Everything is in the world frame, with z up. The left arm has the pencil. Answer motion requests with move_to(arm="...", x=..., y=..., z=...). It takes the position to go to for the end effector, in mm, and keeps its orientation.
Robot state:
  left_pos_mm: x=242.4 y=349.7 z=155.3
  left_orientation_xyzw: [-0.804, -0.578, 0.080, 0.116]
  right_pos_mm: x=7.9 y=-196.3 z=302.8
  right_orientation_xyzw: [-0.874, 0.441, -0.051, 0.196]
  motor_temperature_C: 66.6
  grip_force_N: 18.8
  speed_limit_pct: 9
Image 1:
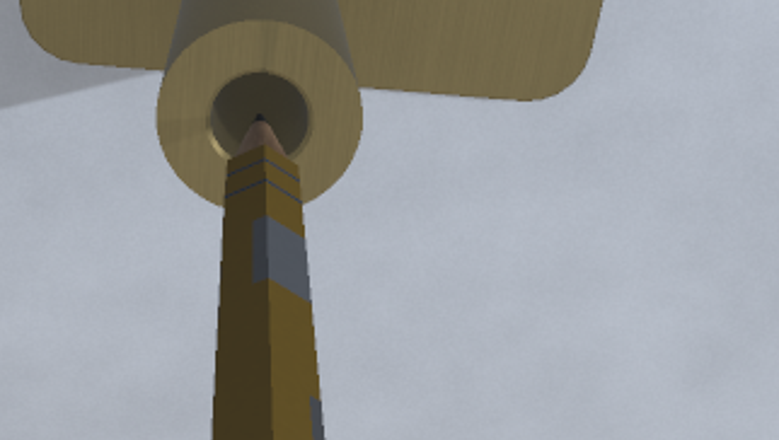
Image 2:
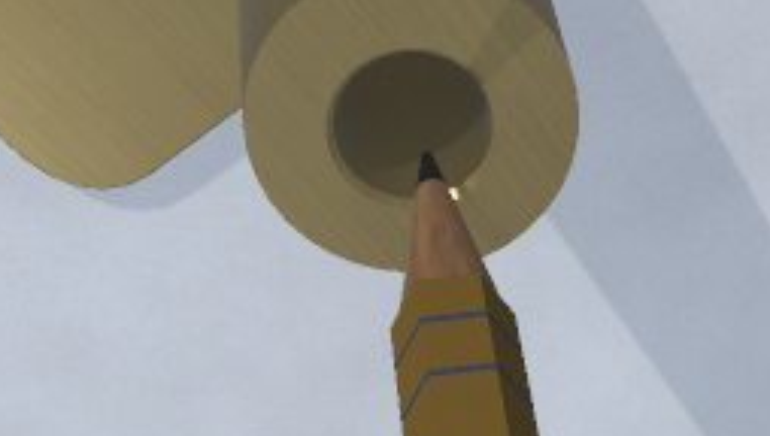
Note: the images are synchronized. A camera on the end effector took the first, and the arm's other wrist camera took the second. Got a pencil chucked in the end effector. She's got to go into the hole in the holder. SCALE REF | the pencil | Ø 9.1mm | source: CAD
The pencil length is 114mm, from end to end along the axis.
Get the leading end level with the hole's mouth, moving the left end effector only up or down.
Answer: move_to(arm="left", x=242.4, y=349.7, z=153.5)
